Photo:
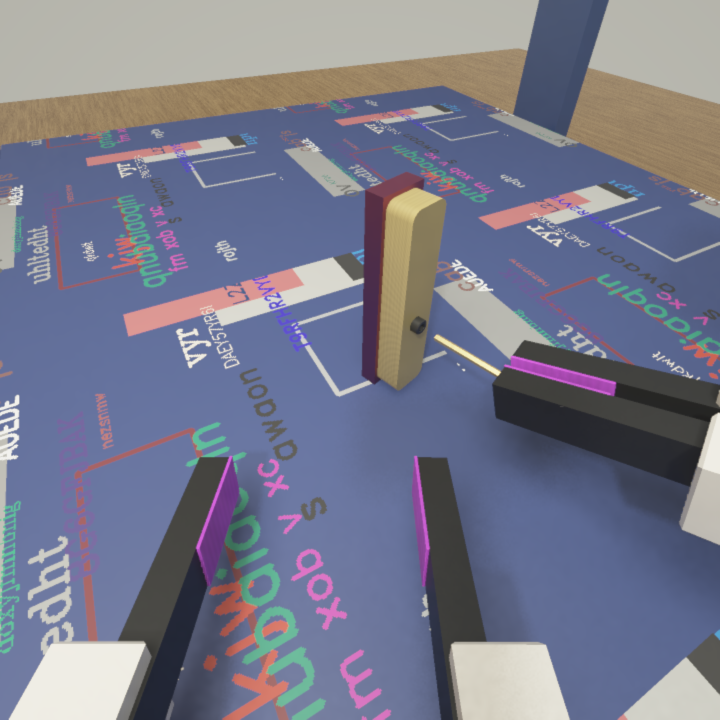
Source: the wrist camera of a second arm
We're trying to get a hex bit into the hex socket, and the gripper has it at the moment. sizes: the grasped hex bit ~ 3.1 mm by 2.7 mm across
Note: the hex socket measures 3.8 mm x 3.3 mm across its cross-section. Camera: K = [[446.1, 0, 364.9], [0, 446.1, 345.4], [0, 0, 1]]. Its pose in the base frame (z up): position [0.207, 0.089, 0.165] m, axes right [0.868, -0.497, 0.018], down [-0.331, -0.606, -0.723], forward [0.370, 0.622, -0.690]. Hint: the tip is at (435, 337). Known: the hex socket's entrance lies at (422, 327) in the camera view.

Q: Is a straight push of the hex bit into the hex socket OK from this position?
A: Not yet. Twist the hex bit 4.4° clockwise, as seen from its rear end. Then guide it straight in.
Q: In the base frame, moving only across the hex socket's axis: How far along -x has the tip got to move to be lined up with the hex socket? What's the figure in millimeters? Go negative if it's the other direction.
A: 0.0
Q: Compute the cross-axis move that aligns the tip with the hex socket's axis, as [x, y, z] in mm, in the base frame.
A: [0.0, 0.0, 0.6]
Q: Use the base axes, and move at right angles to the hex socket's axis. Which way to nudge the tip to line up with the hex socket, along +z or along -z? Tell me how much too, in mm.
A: 0.6 mm +z
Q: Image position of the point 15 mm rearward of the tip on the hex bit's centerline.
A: (465, 354)
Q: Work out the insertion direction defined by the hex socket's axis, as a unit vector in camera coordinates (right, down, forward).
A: [-0.72, -0.48, 0.49]
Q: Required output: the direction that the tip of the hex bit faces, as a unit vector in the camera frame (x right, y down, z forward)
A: [-0.72, -0.48, 0.49]
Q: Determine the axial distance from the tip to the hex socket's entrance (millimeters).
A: 7.4
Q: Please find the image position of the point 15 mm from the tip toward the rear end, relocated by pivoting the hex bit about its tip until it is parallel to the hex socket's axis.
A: (465, 354)
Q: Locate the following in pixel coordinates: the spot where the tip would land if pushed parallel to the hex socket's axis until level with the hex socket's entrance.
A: (421, 328)
